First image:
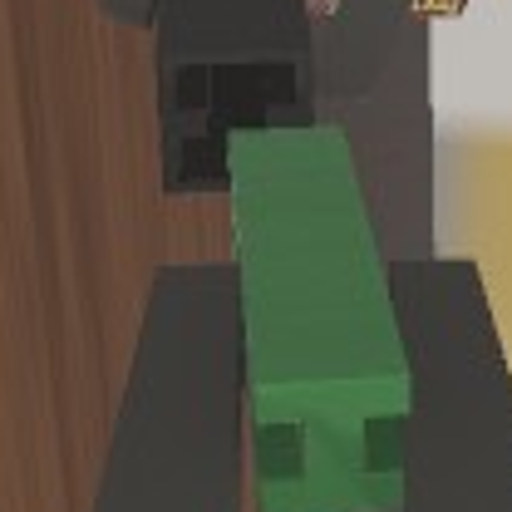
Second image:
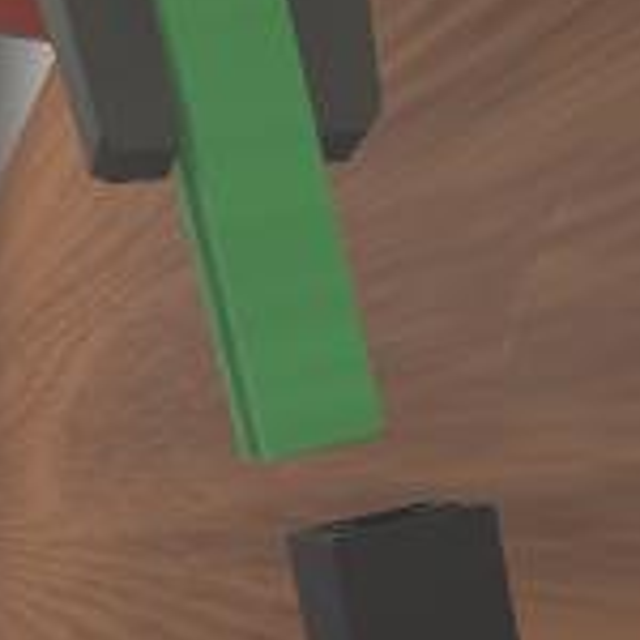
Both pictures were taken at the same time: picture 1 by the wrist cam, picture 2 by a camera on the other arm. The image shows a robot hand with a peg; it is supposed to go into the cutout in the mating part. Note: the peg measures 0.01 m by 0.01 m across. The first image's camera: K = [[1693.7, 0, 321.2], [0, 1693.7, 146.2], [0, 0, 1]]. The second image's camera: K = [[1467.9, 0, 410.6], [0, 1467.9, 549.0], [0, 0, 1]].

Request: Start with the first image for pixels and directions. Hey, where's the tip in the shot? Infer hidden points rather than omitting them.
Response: x=286, y=179
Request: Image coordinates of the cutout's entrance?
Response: x=236, y=121
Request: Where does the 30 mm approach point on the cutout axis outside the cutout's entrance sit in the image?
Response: x=238, y=268
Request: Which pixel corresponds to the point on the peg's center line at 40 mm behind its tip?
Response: x=327, y=413
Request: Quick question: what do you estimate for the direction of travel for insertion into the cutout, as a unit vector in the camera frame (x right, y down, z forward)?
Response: [-0.05, -0.38, 0.92]
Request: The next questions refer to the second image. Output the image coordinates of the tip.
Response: x=312, y=447
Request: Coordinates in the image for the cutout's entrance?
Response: x=385, y=517
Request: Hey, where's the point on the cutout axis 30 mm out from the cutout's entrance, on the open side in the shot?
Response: x=315, y=160
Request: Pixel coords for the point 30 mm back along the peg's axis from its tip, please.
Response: x=228, y=90
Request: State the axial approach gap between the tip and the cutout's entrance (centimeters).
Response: 0.69 cm
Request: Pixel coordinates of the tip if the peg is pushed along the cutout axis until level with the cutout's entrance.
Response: x=328, y=527
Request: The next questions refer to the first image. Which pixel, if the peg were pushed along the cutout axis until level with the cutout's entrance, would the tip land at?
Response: x=284, y=149
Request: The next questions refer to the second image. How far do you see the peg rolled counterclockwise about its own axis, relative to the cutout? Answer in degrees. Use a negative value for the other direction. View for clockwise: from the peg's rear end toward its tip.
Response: 0
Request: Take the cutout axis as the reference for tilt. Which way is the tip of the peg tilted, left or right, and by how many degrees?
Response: Right, 2 degrees
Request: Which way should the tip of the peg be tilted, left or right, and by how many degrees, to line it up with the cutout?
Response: Left, 2 degrees
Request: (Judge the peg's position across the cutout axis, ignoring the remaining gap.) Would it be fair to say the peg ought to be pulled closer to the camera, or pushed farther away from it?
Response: pulled
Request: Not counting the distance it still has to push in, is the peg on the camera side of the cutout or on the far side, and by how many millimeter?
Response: On the far side, 1.6 mm.
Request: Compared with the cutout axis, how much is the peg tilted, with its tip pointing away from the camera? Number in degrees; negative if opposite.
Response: 1
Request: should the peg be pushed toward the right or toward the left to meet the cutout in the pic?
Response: toward the right
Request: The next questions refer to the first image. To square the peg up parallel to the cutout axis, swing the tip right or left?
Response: right
